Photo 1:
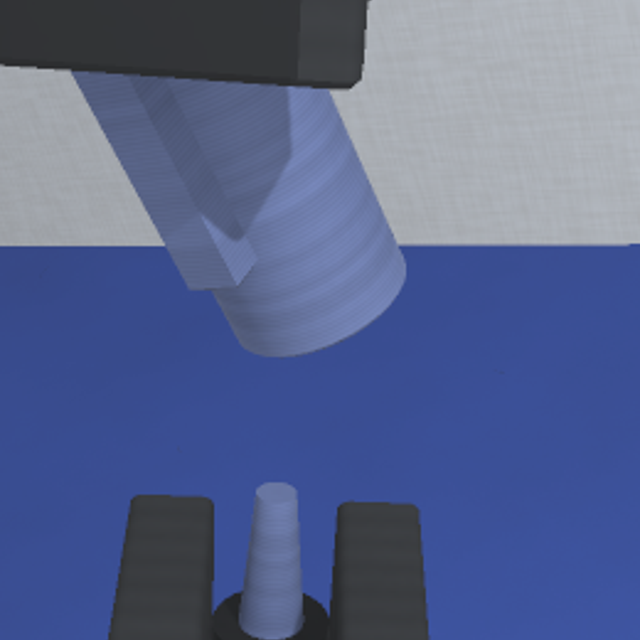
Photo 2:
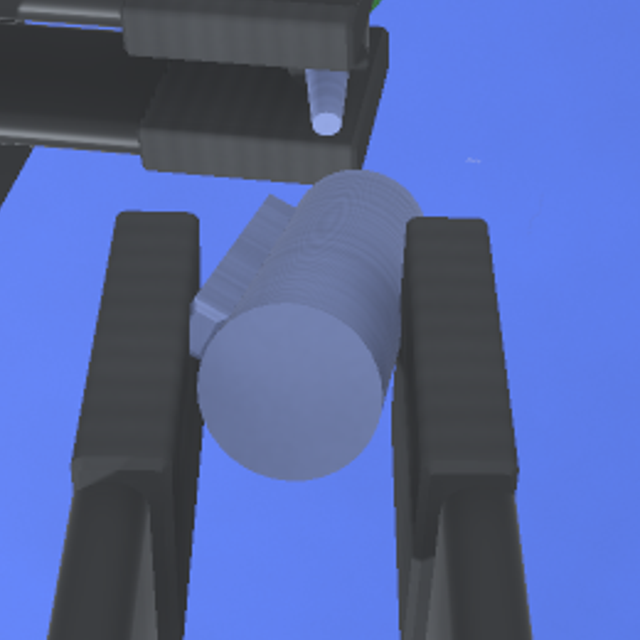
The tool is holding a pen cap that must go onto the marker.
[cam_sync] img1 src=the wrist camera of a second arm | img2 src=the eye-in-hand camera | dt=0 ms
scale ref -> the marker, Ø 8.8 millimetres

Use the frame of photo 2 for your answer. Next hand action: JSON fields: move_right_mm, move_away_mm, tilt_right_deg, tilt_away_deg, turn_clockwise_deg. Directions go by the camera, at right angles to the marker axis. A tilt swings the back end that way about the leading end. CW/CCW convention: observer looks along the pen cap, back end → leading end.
{"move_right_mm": -2.8, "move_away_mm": -2.3, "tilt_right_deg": 8, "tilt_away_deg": 26, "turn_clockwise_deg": 0}
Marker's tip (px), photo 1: [276, 492]
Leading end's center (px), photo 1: [322, 301]
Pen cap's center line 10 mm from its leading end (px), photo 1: [257, 169]
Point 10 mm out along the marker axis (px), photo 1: [282, 352]
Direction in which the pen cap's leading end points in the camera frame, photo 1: [0.36, 0.78, 0.51]
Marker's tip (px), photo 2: [326, 124]
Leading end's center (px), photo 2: [359, 235]
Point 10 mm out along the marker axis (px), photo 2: [326, 196]
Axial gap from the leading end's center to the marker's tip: 12.4 mm
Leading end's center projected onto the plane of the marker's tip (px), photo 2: [357, 143]
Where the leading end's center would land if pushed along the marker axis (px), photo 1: [313, 472]
